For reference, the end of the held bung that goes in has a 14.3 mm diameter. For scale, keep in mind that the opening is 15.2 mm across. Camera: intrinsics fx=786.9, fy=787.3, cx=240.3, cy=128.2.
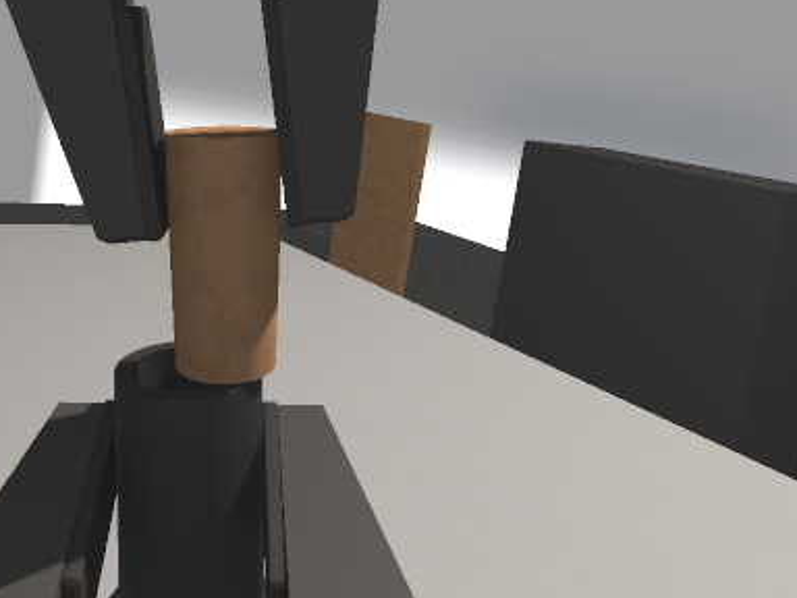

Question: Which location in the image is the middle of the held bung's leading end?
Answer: (225, 363)
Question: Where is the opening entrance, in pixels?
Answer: (188, 367)
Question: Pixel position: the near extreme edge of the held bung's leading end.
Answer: (227, 384)
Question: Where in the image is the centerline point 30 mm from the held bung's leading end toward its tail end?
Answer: (223, 137)
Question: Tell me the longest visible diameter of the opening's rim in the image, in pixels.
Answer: 115 px
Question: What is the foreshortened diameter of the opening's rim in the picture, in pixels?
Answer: 45 px
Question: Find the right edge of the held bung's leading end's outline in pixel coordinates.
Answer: (275, 362)
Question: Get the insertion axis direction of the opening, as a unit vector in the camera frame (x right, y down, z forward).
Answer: [0.01, 1.00, 0.10]
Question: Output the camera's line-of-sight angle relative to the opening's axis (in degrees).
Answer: 68 degrees
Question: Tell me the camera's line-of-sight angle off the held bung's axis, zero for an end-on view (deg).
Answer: 68 degrees
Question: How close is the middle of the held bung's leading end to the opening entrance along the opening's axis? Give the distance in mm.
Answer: 1 mm
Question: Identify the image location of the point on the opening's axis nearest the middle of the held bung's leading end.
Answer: (188, 362)
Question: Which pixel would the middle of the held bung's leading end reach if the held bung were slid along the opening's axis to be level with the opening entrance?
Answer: (225, 367)
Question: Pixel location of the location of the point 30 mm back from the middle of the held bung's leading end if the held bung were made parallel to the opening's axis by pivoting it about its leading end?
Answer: (223, 137)
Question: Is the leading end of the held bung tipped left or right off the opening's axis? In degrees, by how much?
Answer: 0 degrees
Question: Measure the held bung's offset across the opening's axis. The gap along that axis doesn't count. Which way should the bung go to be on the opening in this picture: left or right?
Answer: left
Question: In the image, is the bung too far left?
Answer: No
